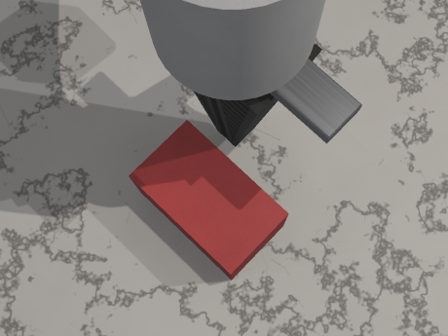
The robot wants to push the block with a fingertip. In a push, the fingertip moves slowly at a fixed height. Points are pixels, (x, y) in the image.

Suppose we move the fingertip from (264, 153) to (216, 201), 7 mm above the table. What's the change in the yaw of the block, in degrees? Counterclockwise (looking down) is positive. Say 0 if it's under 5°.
0
